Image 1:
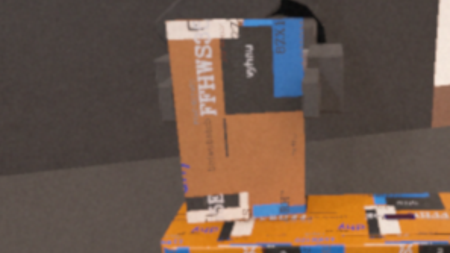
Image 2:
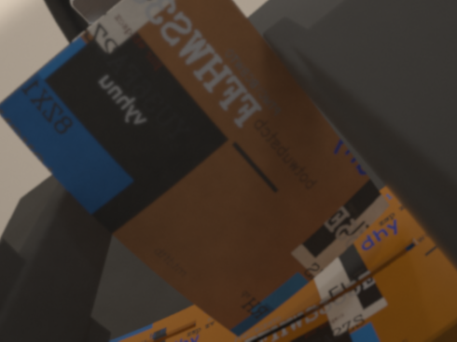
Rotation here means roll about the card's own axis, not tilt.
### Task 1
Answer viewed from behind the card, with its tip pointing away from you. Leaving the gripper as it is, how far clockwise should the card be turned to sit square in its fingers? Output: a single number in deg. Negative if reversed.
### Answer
13

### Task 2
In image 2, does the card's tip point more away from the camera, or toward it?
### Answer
away
